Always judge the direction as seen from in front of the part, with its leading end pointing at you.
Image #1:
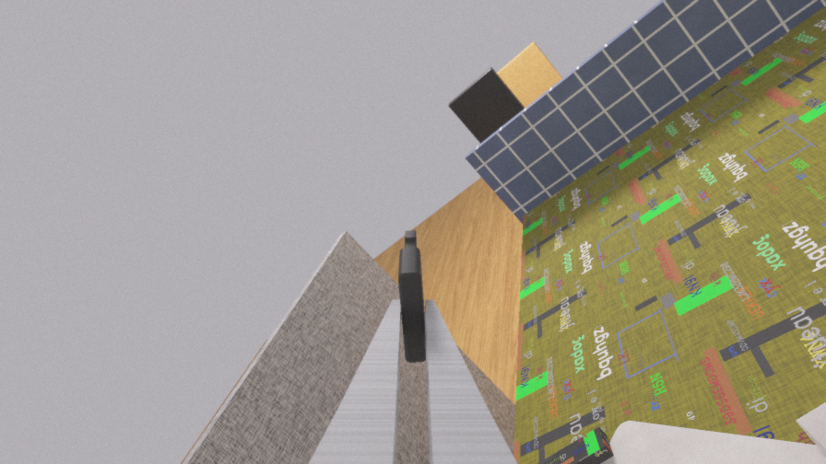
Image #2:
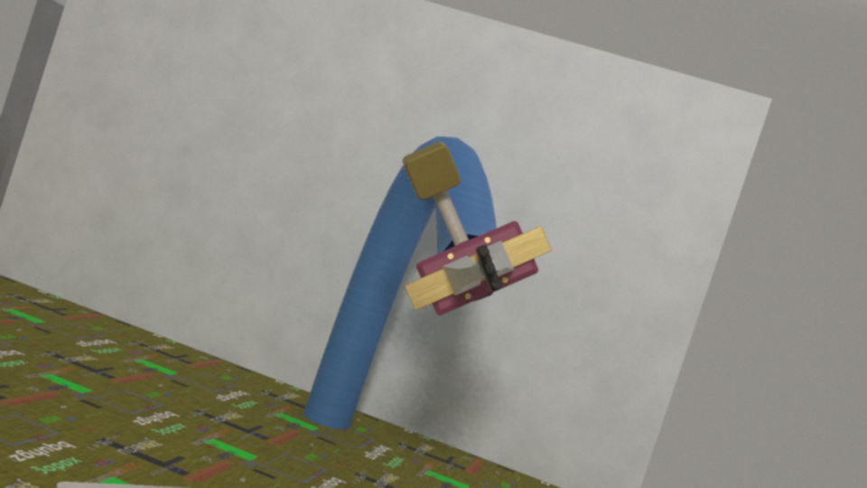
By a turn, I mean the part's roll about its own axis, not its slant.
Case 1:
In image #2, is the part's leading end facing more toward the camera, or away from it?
Toward
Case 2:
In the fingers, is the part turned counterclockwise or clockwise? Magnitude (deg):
4 deg clockwise
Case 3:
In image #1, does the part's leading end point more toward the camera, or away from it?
Away
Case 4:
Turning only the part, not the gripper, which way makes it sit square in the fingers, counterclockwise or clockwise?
Counterclockwise
